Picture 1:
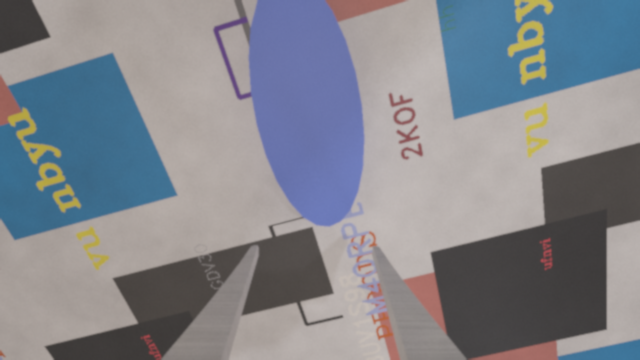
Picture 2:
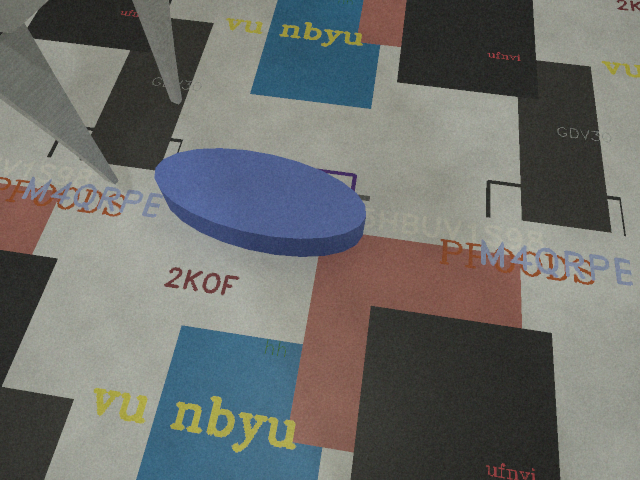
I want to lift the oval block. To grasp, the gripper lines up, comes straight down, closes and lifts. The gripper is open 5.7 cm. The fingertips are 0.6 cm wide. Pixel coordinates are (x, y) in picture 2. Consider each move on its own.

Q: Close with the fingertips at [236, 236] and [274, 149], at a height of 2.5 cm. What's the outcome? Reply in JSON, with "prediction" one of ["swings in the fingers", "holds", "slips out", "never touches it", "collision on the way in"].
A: {"prediction": "never touches it"}

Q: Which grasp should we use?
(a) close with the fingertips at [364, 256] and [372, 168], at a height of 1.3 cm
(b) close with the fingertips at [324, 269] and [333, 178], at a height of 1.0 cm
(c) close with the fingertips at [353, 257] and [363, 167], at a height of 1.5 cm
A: (b)

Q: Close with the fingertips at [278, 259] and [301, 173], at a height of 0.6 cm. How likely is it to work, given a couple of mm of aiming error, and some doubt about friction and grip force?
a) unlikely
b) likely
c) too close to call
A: b

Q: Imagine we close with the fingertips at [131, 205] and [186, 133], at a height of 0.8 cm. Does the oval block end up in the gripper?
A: No

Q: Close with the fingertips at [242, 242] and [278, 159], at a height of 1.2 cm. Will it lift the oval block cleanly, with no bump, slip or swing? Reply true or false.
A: true

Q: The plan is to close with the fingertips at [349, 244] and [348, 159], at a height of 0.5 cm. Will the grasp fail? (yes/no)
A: yes
